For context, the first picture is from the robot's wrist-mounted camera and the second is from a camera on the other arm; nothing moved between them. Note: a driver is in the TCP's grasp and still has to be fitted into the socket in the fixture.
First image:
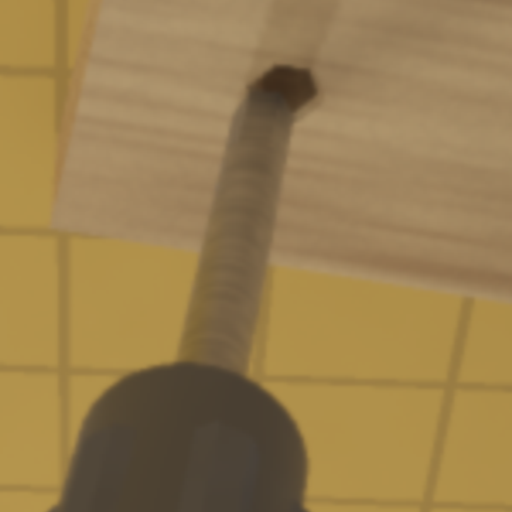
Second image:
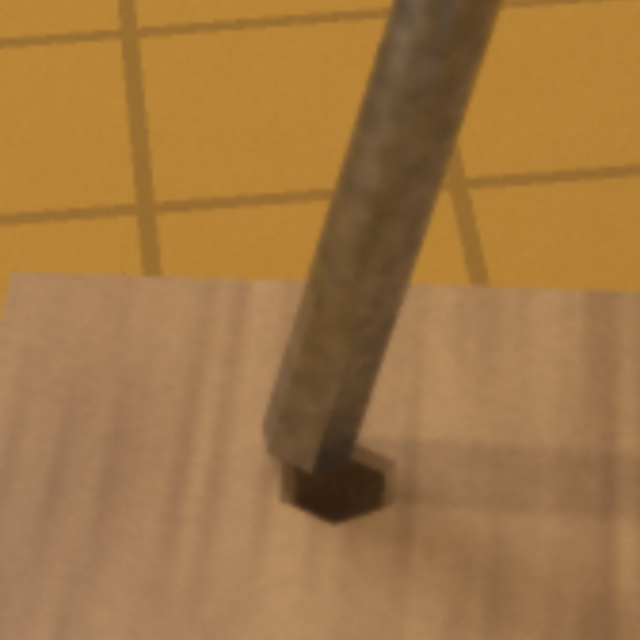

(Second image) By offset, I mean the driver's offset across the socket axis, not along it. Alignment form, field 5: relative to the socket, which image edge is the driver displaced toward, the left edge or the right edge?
Left edge

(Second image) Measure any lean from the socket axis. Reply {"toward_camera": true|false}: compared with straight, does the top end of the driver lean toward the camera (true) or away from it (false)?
{"toward_camera": false}

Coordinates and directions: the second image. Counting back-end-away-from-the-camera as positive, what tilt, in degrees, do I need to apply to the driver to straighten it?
-8 degrees

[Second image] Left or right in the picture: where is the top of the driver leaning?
Right

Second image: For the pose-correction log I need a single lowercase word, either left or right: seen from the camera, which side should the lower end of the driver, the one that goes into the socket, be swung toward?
right

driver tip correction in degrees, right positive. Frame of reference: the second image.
16

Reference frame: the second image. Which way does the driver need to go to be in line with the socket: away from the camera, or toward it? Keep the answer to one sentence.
It needs to go toward the camera.

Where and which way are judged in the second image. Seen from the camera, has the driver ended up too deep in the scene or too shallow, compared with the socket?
Too deep

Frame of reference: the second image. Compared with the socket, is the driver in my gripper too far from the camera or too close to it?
It's too far from the camera.

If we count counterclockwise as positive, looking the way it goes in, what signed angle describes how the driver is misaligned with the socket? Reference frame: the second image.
11°

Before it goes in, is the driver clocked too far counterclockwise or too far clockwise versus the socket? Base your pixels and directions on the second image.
counterclockwise

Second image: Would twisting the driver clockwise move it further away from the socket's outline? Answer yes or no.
No
